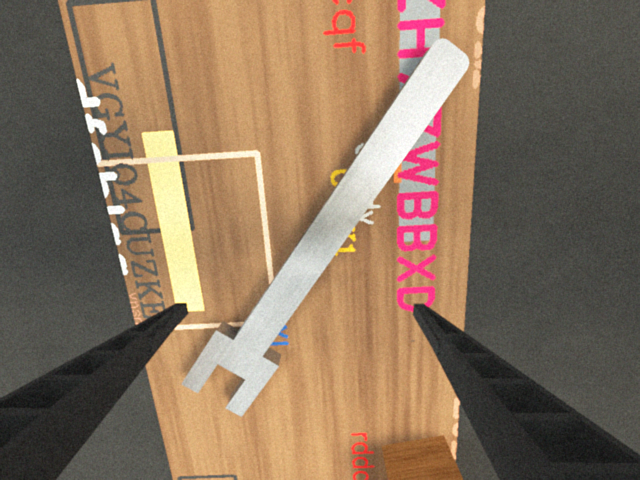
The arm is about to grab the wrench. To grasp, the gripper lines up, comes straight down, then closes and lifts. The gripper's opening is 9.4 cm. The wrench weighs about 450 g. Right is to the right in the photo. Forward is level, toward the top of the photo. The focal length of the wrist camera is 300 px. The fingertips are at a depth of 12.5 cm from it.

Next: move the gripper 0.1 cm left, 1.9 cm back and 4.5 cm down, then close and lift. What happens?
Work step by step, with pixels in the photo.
Open fingertips: [224, 302] and [386, 302]
Their height above the table: 0.6 cm
Way in: clear.
The fingers overlap it by 0.6 cm from their tips.
Width at the pads: 2.4 cm
Once gripped, the pads press on it about 30° from head-on.
Weight: about 450 g
Center of mass: [304, 263], 3.0 cm horizontally from the middle of where it's gripped
That's more twist than the pads can resist.
Answer: It swings in the fingers, since they grip too far from its center of mass.
